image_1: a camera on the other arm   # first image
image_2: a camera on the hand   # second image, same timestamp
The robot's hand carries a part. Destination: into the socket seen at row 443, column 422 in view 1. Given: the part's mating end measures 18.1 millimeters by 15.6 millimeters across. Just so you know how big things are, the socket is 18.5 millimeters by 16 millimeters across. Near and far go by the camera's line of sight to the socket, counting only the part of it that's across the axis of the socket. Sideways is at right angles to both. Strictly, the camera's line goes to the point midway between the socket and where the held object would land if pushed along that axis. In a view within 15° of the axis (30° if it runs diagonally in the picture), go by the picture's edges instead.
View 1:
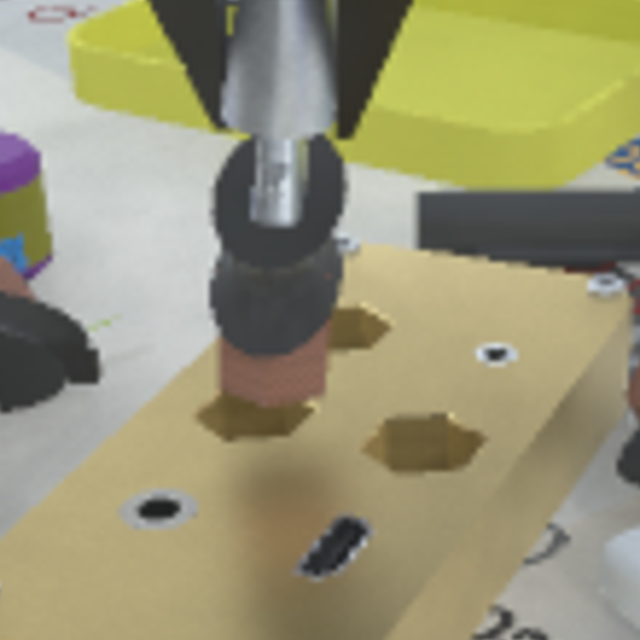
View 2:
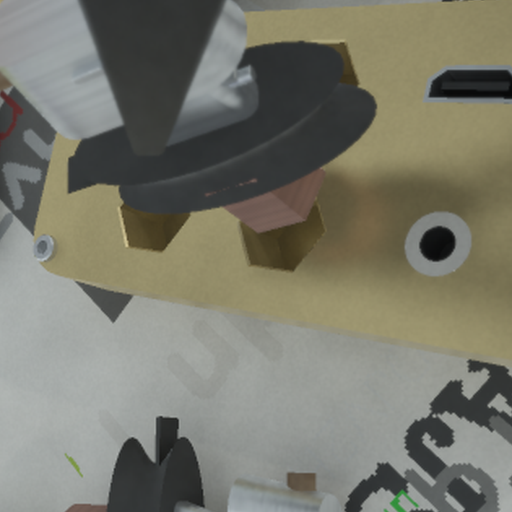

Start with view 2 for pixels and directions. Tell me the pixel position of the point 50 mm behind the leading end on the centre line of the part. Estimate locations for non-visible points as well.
(119, 51)
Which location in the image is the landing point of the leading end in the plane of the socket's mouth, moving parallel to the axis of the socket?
(300, 200)
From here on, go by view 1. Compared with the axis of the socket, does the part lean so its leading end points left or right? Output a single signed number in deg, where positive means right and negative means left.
-5
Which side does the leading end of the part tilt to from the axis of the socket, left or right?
left
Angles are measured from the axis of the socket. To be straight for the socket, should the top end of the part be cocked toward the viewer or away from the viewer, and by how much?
Away from the viewer, 2°
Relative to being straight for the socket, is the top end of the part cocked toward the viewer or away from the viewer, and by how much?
Toward the viewer, 2°
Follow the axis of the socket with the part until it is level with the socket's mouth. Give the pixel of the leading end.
(276, 427)
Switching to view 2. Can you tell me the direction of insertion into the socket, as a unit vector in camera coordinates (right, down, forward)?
[0.59, 0.14, 0.80]
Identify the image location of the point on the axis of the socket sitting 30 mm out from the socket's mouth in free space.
(232, 16)
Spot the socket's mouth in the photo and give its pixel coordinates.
(311, 83)
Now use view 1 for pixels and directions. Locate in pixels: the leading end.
(273, 378)
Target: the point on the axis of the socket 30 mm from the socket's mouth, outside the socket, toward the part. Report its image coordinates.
(418, 254)
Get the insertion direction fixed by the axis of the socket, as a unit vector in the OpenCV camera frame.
[0.03, 0.83, 0.56]
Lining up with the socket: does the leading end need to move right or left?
right
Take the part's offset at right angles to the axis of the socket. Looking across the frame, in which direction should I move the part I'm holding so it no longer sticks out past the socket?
To the right.
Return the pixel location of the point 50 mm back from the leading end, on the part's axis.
(285, 49)
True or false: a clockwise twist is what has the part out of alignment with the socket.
False
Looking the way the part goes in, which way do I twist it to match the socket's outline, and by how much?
Clockwise, 21°
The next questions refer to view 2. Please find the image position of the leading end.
(280, 188)
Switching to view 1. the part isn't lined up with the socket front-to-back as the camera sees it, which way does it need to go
forward, toward the camera
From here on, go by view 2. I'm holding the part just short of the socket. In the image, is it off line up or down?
down
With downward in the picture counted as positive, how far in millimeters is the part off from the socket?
+18 mm
